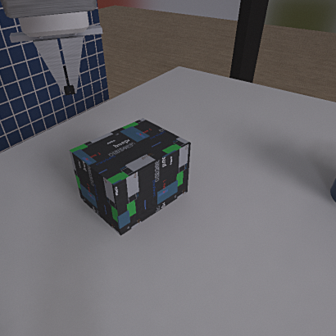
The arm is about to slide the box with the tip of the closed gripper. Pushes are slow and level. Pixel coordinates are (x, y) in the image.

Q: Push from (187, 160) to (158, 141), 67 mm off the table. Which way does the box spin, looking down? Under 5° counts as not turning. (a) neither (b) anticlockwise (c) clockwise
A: b
